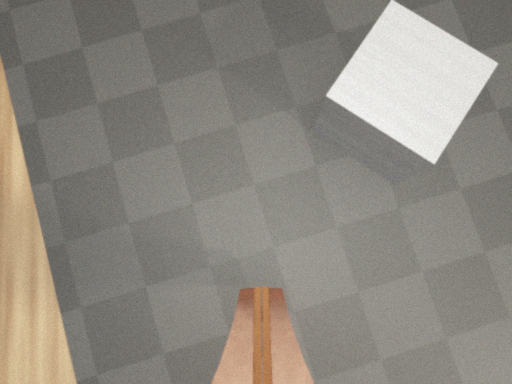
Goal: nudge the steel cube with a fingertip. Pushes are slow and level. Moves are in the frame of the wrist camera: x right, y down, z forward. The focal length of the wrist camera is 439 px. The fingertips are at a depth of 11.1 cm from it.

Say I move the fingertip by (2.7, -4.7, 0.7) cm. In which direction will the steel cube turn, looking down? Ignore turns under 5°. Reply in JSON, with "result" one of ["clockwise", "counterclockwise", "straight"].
{"result": "clockwise"}

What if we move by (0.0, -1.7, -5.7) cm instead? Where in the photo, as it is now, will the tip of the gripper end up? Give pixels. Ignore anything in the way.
(267, 267)
